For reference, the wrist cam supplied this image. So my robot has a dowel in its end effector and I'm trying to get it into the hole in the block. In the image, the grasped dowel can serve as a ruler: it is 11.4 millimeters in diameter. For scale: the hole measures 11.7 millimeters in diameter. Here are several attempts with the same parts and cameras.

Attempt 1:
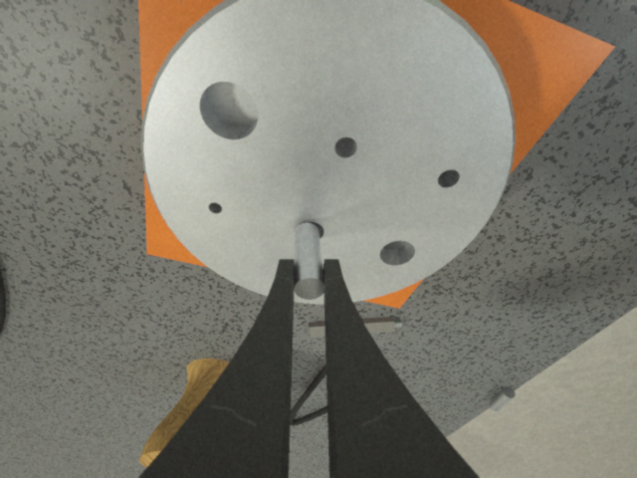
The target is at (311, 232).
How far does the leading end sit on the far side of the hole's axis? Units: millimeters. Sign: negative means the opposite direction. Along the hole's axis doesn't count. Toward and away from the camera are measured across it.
-1
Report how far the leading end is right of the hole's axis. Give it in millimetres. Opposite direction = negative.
-2
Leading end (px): (306, 233)
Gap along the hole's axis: 2 mm

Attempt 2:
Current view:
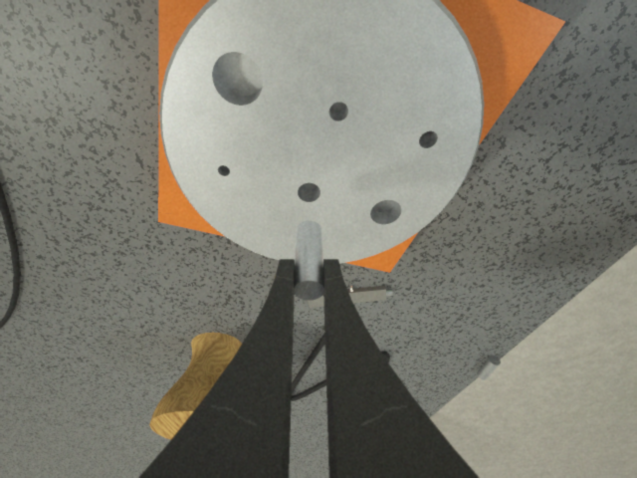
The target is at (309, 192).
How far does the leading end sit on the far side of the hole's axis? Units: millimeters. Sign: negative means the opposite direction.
0
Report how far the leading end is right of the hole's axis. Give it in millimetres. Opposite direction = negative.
0
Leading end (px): (309, 230)
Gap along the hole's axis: 29 mm

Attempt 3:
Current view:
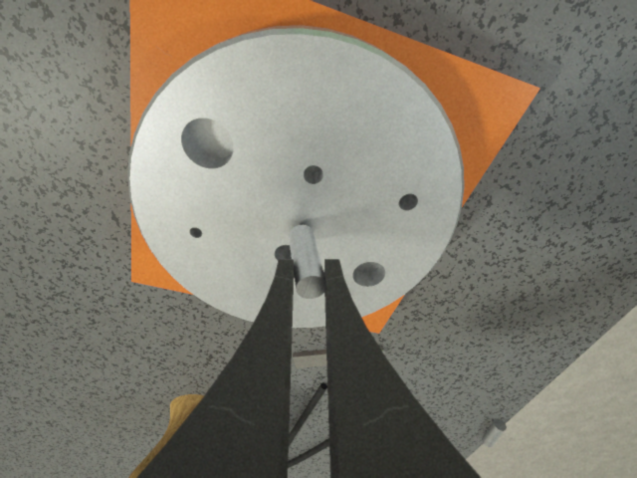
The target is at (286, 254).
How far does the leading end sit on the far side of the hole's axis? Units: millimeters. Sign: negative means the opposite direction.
-14
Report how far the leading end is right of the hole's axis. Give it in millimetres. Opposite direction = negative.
6
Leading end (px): (301, 235)
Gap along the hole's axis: 4 mm

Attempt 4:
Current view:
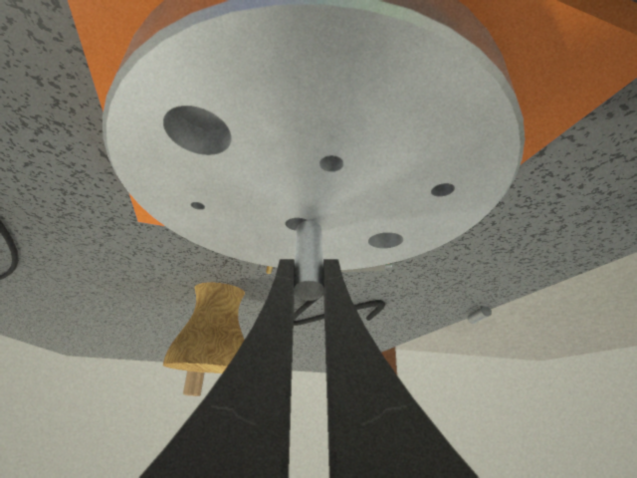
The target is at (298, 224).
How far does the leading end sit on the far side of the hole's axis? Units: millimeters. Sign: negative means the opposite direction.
1
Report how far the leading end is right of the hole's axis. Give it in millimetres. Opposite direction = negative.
5
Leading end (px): (309, 230)
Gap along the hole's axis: 2 mm

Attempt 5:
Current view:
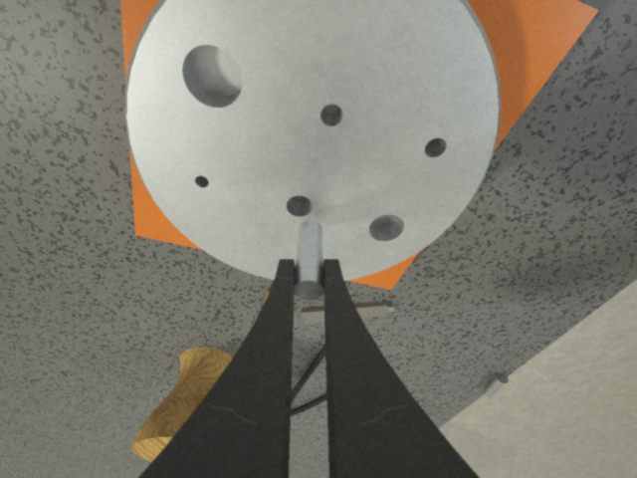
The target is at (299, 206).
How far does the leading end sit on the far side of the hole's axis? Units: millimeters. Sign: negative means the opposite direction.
7
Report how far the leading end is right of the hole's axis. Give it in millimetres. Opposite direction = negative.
5
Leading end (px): (310, 230)
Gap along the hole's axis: 9 mm

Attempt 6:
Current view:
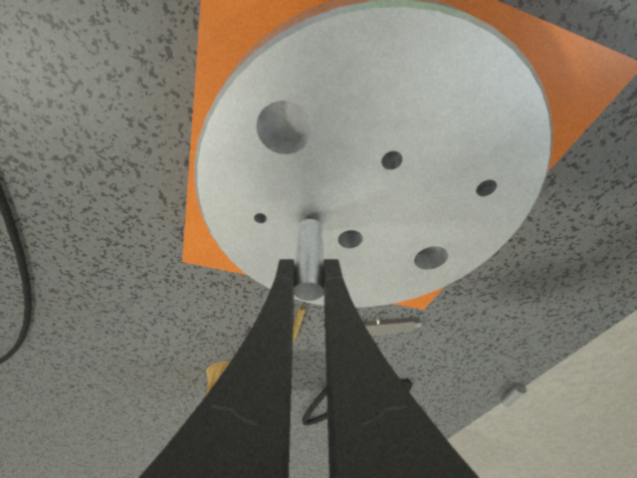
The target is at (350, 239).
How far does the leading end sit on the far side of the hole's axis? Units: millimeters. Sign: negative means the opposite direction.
-12
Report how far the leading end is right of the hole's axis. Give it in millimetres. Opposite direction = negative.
-18
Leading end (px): (310, 228)
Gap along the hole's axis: 4 mm

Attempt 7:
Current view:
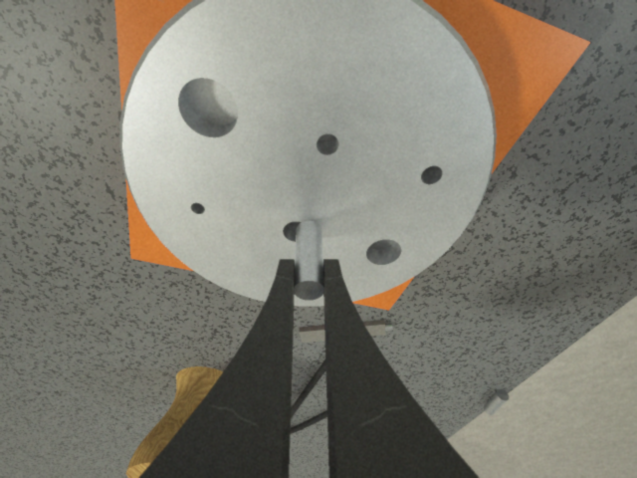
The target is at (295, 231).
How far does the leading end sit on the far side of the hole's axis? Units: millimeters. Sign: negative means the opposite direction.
-1
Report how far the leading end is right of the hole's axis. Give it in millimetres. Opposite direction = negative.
6
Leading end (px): (309, 230)
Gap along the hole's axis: 0 mm

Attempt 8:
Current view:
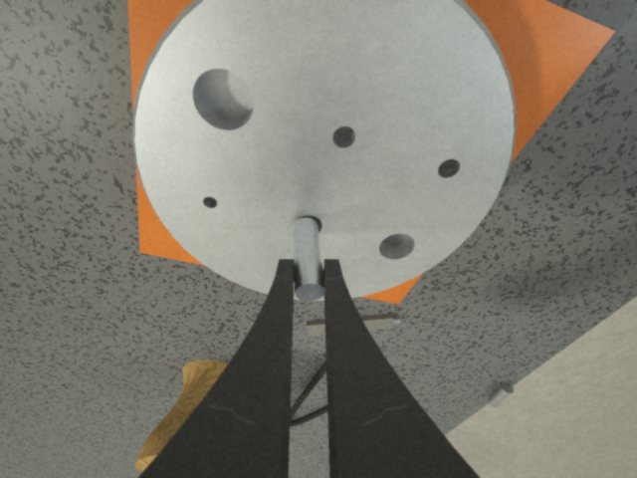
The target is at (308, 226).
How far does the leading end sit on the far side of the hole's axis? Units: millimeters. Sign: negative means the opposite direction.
0
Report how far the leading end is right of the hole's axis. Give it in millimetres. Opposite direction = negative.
-2
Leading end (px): (304, 227)
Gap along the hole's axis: 1 mm
